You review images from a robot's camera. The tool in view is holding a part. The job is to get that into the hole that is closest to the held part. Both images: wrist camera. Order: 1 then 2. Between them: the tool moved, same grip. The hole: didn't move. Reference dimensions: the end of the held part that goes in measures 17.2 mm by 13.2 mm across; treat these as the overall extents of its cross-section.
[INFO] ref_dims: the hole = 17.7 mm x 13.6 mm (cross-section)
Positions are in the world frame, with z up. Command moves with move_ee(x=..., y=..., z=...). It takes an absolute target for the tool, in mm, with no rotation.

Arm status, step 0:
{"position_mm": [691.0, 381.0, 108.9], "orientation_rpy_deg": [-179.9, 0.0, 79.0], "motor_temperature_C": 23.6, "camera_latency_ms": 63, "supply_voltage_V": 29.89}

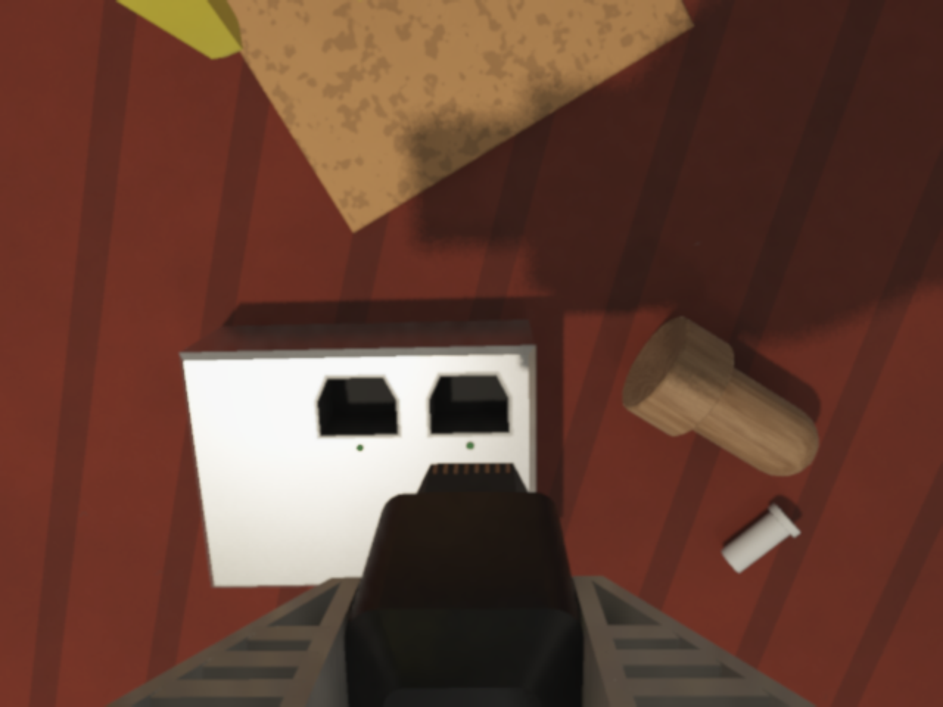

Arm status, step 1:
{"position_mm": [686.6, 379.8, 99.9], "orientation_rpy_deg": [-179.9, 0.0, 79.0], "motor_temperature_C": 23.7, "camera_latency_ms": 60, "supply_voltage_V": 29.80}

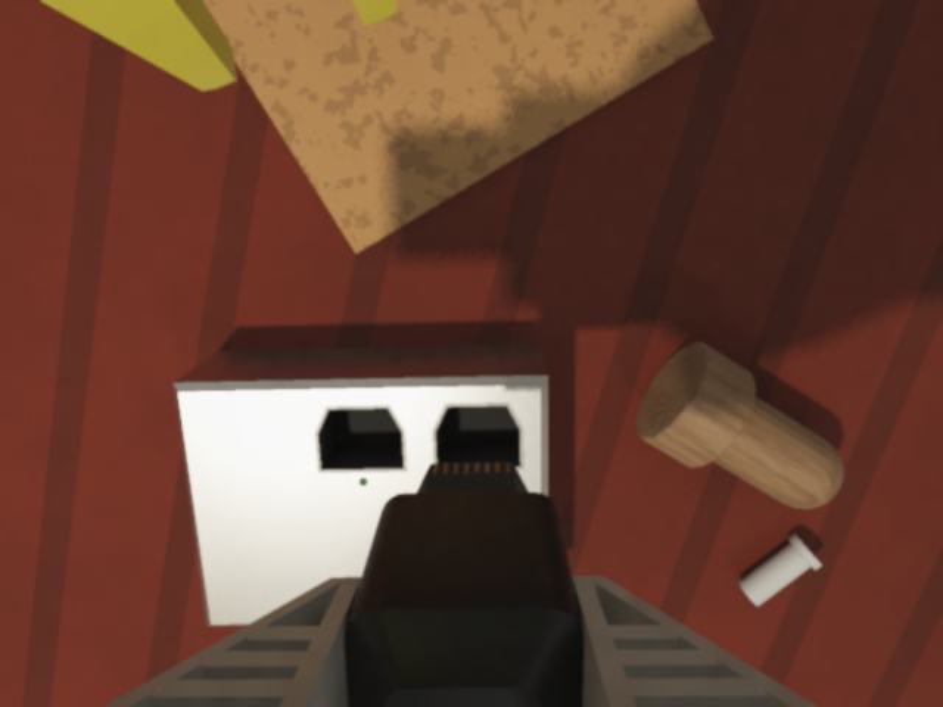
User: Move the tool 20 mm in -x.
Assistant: move_ee(x=666.6, y=379.8, z=99.9)
